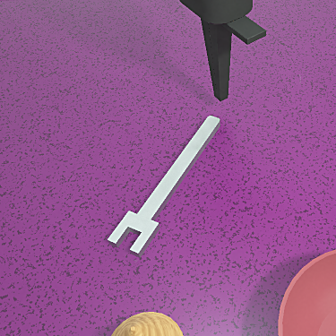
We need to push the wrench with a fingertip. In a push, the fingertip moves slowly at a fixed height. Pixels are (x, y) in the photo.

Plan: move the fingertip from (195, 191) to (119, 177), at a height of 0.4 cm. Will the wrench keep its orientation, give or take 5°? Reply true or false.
false
